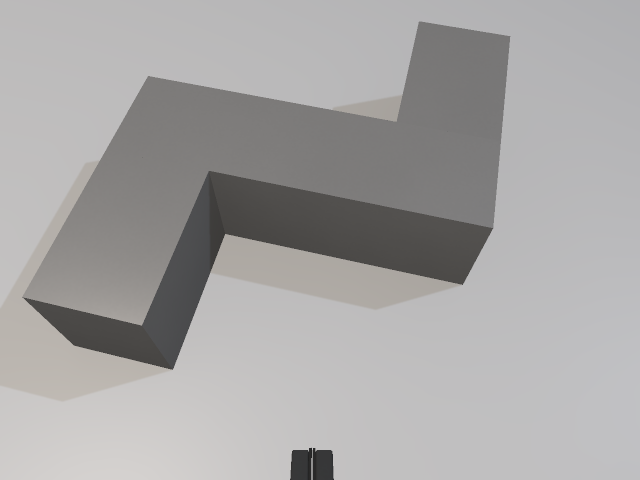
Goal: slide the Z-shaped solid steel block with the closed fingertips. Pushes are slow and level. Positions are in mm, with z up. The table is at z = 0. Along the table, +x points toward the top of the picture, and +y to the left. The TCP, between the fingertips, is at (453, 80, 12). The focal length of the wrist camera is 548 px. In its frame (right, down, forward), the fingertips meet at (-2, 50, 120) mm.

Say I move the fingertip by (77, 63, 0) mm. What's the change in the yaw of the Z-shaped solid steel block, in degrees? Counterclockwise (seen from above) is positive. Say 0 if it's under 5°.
-35
